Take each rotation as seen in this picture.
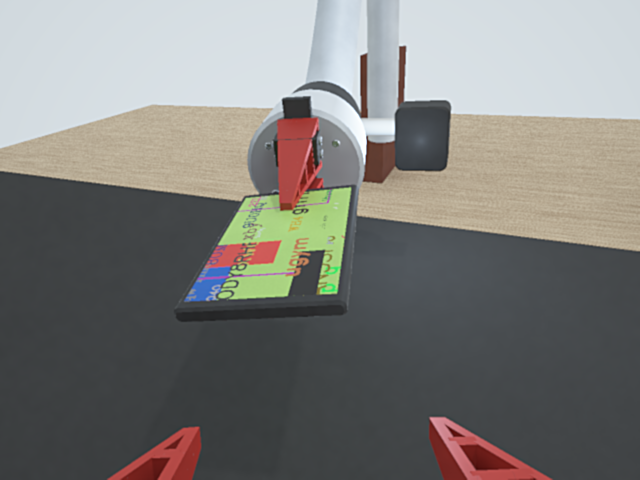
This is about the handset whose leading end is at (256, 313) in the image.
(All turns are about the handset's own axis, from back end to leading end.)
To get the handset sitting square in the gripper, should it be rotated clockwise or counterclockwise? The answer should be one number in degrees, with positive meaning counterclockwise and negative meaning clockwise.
-5
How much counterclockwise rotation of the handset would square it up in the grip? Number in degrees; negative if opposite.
-5
